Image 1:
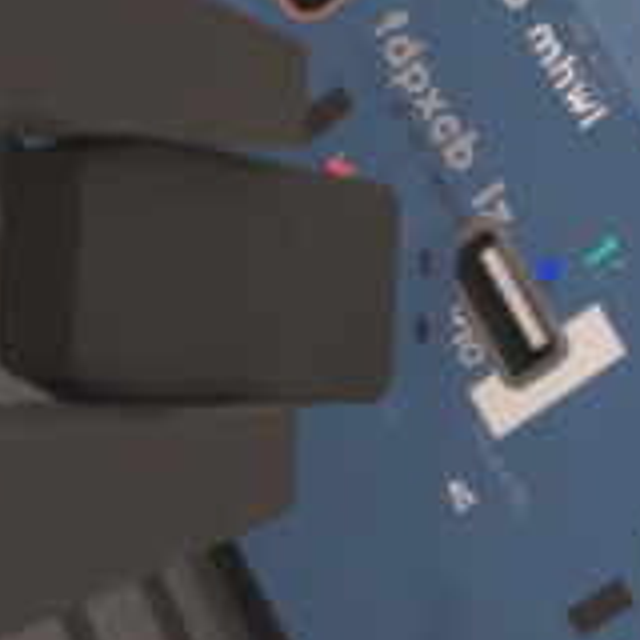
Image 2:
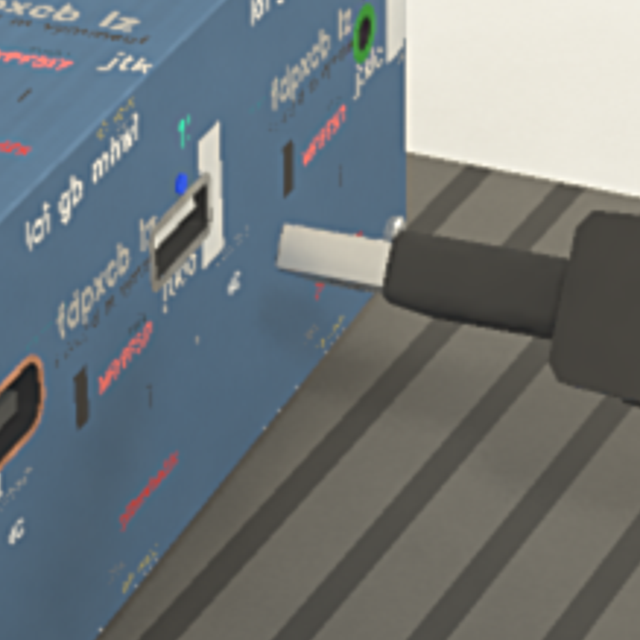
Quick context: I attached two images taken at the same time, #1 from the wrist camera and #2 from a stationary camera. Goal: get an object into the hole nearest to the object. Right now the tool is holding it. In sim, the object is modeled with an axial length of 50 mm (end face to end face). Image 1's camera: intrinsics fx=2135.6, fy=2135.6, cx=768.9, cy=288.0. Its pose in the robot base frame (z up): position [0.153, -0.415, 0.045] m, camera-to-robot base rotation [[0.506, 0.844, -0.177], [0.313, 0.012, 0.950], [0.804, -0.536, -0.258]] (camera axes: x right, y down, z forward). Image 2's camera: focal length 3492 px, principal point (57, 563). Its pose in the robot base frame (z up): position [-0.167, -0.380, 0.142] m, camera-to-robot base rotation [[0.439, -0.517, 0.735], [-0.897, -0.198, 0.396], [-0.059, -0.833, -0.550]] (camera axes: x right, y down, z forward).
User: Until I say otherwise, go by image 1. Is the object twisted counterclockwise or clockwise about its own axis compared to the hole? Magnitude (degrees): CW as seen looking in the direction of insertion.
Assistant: Clockwise, 34°

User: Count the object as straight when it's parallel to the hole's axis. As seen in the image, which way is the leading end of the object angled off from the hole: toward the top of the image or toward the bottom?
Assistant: bottom

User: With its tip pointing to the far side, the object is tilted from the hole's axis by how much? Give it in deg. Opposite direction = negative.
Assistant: 0

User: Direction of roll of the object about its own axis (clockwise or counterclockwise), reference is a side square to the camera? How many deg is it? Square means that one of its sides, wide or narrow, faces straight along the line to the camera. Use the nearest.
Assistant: Counterclockwise, 3°
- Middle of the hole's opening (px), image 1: (501, 302)
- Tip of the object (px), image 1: (431, 299)
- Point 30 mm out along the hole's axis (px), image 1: (324, 300)
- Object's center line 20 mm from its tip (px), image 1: (301, 287)
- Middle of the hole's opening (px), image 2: (181, 231)
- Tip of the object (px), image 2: (300, 253)
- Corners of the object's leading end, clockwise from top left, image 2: (282, 222), (327, 238), (318, 283), (273, 268)
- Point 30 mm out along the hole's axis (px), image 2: (466, 281)
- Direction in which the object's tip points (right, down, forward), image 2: [-0.88, -0.20, 0.43]
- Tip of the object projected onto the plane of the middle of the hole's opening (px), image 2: (180, 232)
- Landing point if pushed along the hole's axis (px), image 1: (500, 300)

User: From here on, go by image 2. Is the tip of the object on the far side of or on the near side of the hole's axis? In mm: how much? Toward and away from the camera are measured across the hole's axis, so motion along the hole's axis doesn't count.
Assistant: Near side, 0.2 mm
